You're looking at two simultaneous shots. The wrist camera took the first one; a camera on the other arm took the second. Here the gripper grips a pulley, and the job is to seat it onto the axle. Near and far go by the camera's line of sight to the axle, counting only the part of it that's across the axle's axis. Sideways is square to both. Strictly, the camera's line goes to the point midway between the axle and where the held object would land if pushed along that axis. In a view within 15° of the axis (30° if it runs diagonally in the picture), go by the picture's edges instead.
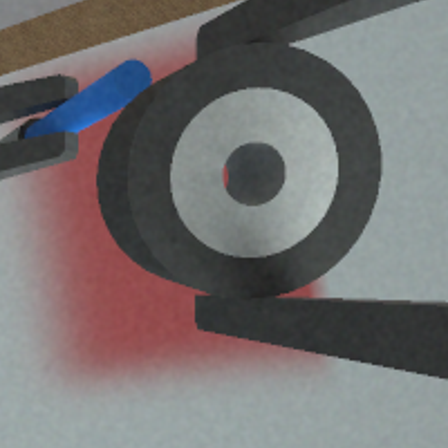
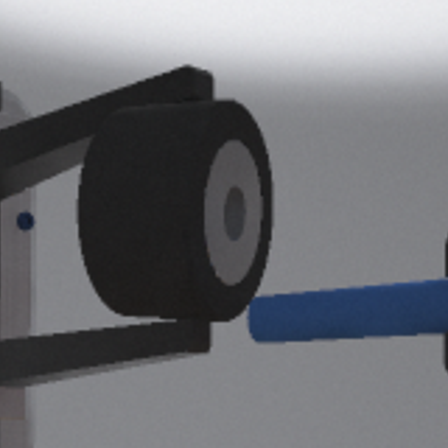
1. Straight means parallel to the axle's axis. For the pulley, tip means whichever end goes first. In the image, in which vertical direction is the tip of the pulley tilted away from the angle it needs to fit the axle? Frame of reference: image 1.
Up
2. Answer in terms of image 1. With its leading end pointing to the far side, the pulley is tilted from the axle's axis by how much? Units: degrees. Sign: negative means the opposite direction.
+11
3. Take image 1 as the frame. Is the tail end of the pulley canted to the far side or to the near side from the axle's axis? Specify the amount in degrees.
Near side, 11°
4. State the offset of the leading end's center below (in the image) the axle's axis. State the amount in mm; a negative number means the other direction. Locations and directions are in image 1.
+21
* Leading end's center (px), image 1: (201, 178)
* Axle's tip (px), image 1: (133, 79)
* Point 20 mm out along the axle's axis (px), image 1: (191, 43)
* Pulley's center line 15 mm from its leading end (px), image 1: (239, 175)
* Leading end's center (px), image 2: (235, 213)
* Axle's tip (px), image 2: (259, 320)
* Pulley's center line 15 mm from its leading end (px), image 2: (156, 214)
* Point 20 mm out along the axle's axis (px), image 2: (156, 327)
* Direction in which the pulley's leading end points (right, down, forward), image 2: [0.85, 0.11, -0.51]
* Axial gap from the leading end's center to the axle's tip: 10 mm
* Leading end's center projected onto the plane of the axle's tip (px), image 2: (286, 205)
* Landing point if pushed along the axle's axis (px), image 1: (173, 185)
